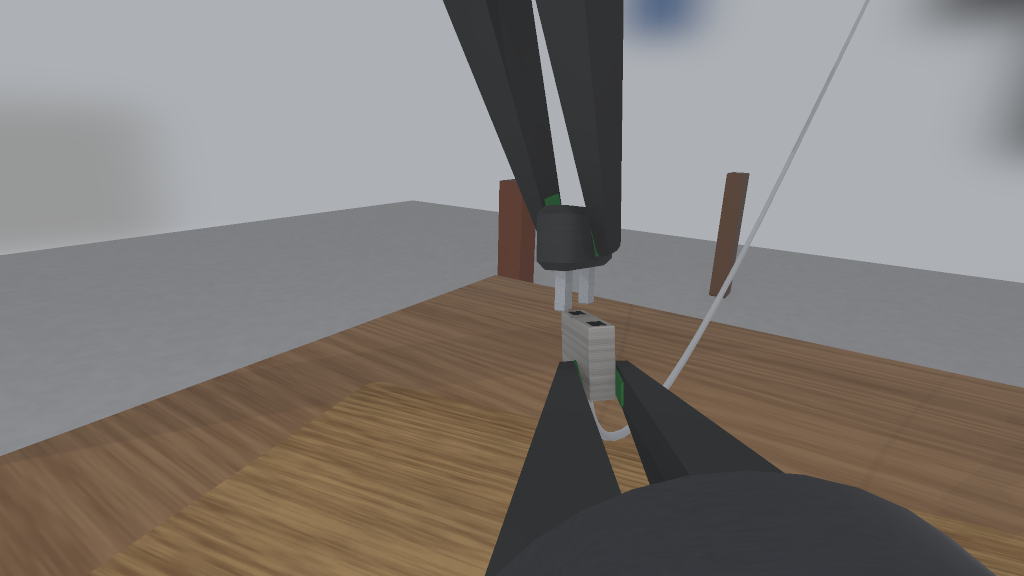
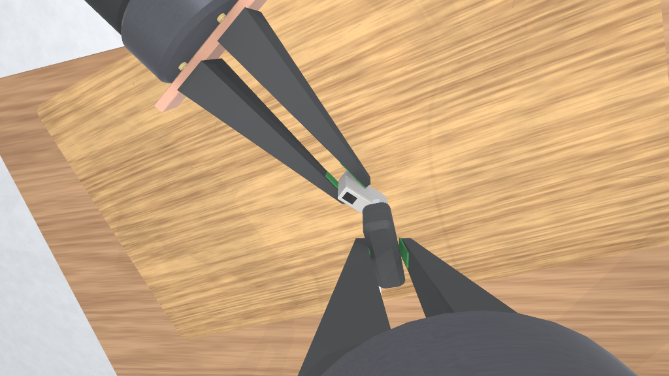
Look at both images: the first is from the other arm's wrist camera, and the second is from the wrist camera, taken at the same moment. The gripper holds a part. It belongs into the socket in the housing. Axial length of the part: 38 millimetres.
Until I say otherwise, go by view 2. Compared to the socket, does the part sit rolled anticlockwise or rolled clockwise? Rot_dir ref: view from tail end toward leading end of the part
clockwise
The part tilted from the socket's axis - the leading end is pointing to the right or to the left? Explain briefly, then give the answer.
Leading end at [380, 218]
30 mm back along its center line: [384, 250]
If it were straight, that would be at [386, 248]
The difference has a component of 2.0 px to the left
At about 1.92 px/mm, that's 2.0 / 1.92 = 1.0 mm
Its tail end leans asin(1.0 / 30) = 2° that way, so its leading end points to the right
Answer: right
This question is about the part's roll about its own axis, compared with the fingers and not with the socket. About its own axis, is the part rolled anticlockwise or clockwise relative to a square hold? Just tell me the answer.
anticlockwise
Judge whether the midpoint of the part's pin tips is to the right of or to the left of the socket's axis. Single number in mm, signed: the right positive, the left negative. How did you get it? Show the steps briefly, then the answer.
Leading end at [380, 218], socket at [364, 207]
Gap along the axis ≈ 2.4 mm
Pushed straight in, it lands at [380, 216]
Its miss has a component of 14.2 px to the right
Scale that way ≈ 1.66 px/mm
Offset = 14.2 / 1.66 = 8.6 mm
Answer: 8.6
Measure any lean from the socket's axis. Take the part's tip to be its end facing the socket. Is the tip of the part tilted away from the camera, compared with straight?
No
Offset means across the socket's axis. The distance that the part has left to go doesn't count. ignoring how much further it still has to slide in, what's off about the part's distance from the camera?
it's too far
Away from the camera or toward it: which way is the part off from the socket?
away
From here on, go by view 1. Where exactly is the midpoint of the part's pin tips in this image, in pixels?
[575, 306]
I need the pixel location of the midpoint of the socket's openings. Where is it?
[585, 317]
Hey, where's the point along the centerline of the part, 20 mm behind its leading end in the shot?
[576, 254]
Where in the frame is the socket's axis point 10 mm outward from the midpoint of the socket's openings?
[585, 290]
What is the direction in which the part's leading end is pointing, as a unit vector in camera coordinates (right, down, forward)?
[-0.02, 0.99, 0.11]
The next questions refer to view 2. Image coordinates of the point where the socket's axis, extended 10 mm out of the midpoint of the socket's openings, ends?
[365, 215]
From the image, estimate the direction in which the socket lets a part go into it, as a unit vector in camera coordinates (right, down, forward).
[0.02, -0.44, 0.90]
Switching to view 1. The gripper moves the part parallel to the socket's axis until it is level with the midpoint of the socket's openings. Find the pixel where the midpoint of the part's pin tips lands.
[575, 312]
